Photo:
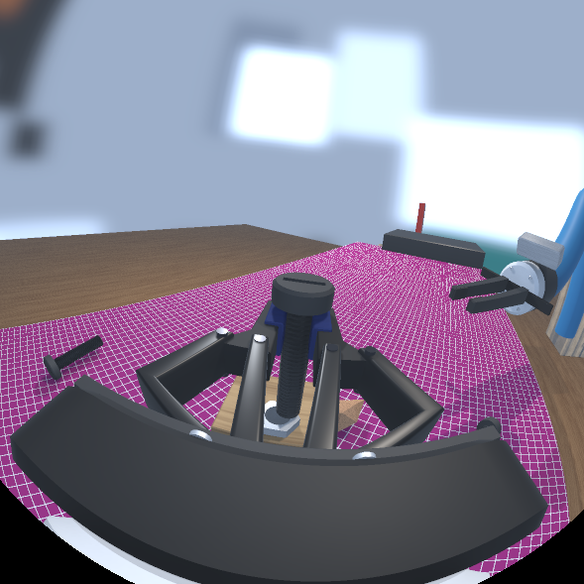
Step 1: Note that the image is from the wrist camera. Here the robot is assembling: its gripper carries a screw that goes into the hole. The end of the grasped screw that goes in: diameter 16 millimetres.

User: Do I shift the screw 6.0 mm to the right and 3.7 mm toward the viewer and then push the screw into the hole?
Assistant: Not yet. That move goes the wrong way. Move the screw 6.0 mm to the left and 3.7 mm toward the viewer. Then guide it straight in.
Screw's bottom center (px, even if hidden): (287, 410)
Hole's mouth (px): (277, 415)
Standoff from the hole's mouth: 2.1 mm
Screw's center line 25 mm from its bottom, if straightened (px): (291, 385)
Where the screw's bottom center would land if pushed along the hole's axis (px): (287, 412)
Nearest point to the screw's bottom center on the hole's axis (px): (278, 413)
